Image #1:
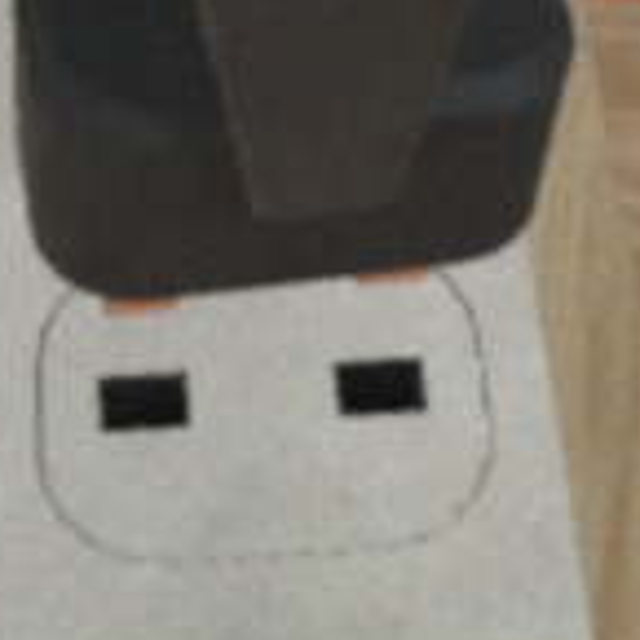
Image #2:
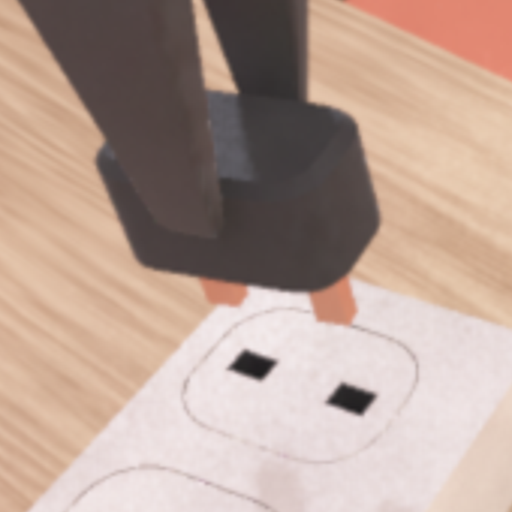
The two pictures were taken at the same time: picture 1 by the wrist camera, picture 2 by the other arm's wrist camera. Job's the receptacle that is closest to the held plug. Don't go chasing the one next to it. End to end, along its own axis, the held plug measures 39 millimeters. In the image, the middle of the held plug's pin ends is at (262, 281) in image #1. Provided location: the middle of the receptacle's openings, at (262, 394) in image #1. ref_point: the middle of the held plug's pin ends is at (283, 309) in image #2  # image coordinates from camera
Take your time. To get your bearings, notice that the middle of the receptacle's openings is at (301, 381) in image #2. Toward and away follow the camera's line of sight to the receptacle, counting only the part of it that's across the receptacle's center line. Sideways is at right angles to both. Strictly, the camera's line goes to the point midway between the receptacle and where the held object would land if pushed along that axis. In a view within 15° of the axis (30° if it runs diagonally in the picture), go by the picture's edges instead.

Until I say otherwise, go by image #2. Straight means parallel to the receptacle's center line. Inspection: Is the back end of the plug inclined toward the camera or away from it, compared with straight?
The back end is inclined 3° away from the camera.
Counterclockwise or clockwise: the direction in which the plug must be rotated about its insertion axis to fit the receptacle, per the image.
clockwise
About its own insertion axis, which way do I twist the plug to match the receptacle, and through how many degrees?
Clockwise, through 7 degrees.
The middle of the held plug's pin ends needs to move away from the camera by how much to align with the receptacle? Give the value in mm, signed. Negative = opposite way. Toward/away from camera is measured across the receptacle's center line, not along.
-0.4
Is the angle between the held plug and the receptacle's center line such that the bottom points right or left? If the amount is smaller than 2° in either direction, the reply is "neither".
Right
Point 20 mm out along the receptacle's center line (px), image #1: (260, 272)
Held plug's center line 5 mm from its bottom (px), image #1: (266, 248)
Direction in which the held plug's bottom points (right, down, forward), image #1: [-0.07, 0.64, 0.76]
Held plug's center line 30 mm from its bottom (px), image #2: (238, 178)
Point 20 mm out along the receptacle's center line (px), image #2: (281, 306)
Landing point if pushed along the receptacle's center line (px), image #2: (302, 380)
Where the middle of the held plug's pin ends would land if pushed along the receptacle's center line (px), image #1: (264, 397)
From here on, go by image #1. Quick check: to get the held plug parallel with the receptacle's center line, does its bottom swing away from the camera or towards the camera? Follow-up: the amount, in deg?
0°
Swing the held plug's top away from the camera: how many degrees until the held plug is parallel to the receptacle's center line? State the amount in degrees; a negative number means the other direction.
0
